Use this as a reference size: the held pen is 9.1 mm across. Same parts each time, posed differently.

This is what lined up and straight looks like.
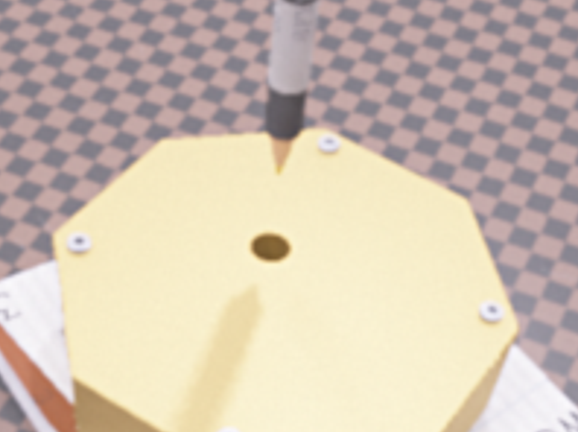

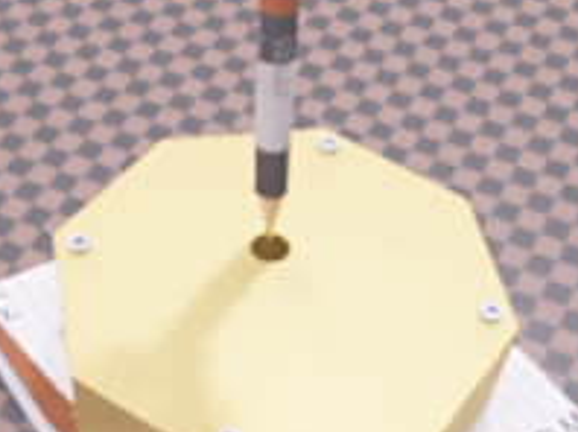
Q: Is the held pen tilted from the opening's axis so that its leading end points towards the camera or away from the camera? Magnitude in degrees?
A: Towards, 12°

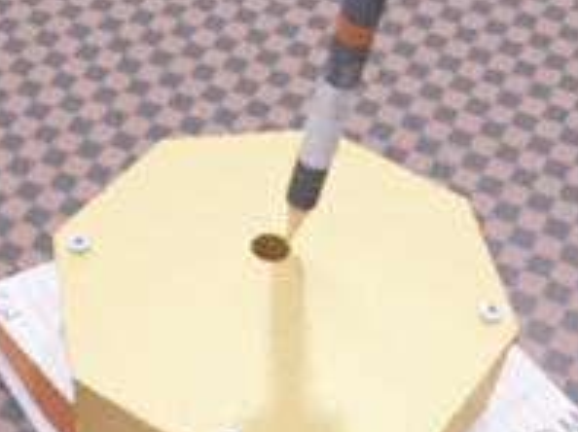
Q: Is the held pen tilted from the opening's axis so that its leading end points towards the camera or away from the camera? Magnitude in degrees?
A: Towards, 6°

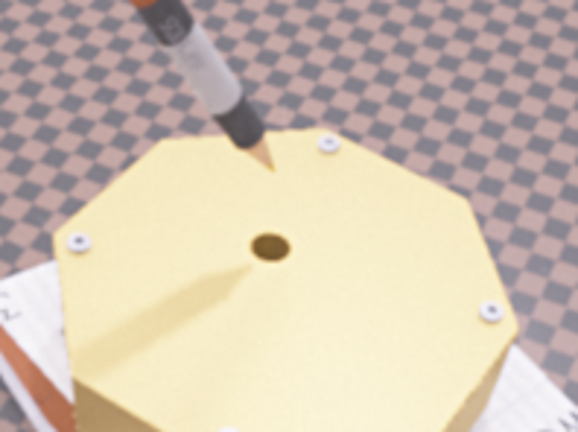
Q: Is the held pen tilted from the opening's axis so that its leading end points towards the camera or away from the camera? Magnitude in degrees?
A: Away, 10°

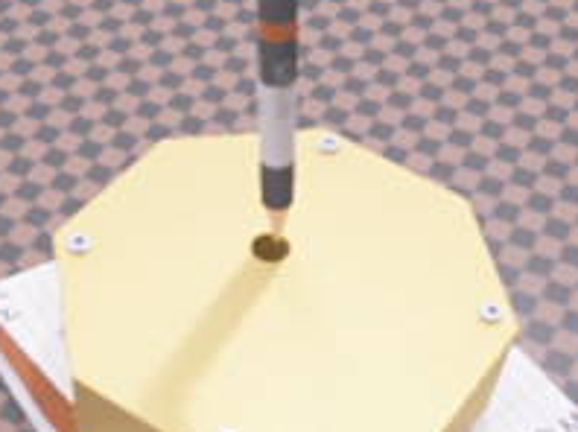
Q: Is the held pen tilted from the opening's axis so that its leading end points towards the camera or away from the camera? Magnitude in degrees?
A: Towards, 3°

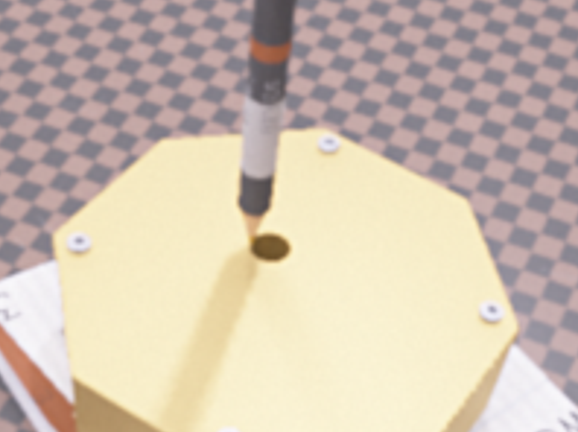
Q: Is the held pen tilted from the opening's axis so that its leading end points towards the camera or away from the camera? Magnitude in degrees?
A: Away, 2°

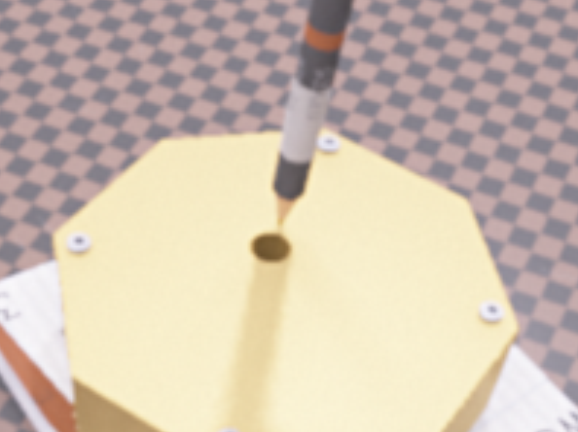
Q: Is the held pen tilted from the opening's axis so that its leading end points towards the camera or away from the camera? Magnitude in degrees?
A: Away, 3°

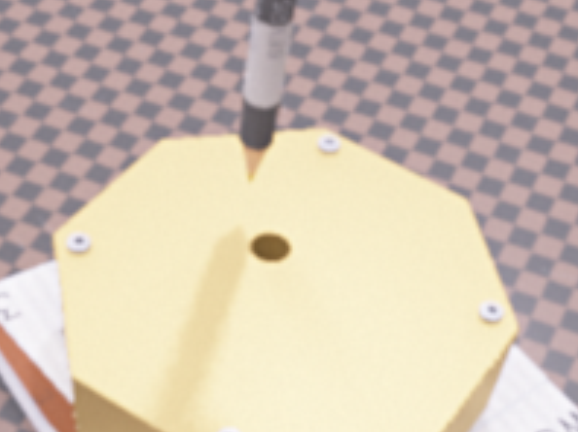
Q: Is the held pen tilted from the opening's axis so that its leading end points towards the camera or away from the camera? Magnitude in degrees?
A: 0°
